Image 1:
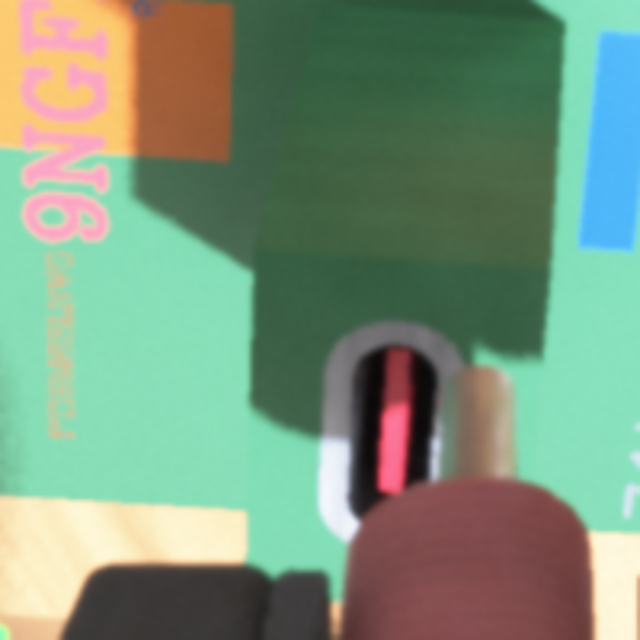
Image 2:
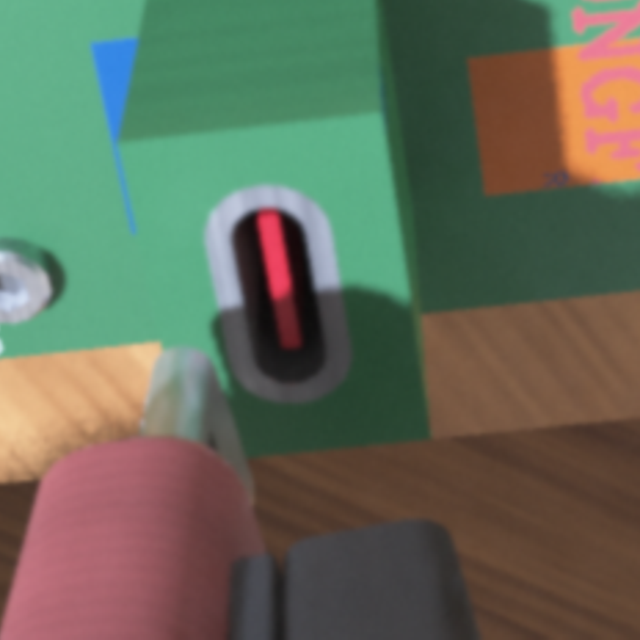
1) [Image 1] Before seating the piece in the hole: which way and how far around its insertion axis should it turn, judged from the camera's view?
clockwise 6°

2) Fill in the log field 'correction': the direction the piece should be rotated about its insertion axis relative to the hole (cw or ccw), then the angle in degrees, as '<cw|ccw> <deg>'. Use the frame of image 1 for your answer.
cw 6

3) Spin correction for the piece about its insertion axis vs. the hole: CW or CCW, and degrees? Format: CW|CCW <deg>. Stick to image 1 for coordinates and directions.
CW 6

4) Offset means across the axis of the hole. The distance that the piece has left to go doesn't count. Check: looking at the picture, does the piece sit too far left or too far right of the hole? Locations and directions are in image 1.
Too far right

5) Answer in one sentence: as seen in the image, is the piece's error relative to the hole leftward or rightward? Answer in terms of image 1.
Its error is rightward.

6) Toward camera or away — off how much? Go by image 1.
3 mm toward the camera.

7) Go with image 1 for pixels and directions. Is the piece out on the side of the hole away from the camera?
No

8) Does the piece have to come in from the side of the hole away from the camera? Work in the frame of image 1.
No

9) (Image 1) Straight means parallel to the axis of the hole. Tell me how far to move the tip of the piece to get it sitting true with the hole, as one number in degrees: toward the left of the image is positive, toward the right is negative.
-3°

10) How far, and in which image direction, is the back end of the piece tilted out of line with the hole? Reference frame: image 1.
3° to the right
